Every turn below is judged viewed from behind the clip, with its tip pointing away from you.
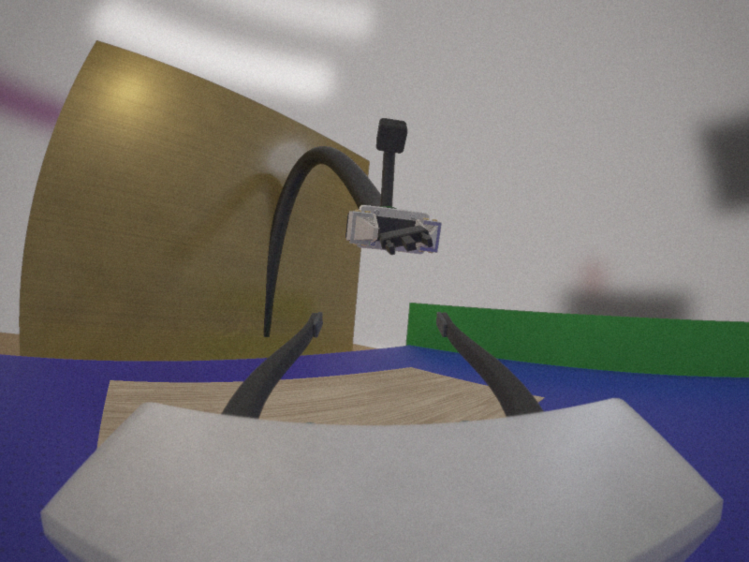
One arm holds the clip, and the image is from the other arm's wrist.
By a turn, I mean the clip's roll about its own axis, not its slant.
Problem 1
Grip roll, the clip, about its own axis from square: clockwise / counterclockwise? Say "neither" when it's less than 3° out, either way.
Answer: Clockwise
